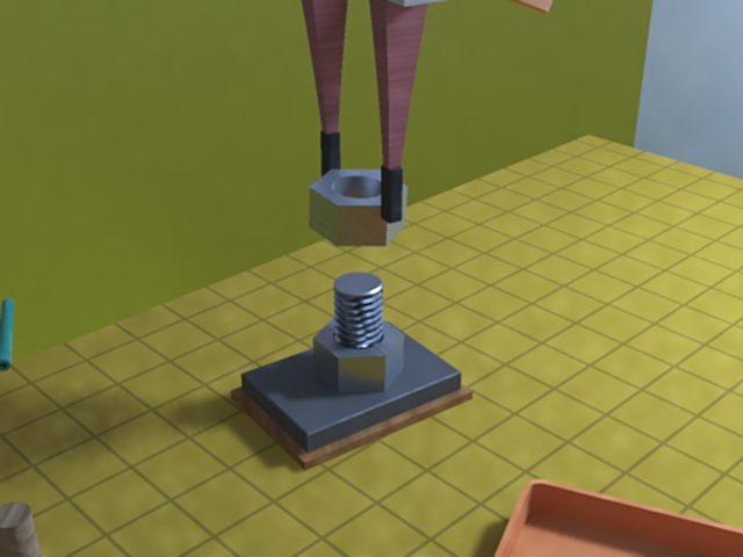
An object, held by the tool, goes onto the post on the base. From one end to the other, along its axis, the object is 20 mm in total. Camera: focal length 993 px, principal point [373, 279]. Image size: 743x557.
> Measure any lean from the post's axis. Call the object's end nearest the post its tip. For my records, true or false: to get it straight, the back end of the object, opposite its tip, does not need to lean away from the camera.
False
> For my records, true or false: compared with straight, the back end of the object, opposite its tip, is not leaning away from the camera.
True
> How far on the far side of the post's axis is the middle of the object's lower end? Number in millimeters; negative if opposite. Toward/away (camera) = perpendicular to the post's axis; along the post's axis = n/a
1.3
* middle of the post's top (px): [358, 282]
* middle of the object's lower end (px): [357, 227]
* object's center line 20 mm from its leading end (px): [359, 187]
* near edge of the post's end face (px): [358, 293]
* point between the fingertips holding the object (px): [359, 199]
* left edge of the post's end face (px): [335, 282]
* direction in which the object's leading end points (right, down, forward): [-0.05, 0.87, 0.50]
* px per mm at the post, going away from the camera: 1.0
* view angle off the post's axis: 62 degrees
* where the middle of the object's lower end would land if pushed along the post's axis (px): [357, 281]
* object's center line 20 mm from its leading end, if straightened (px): [357, 186]
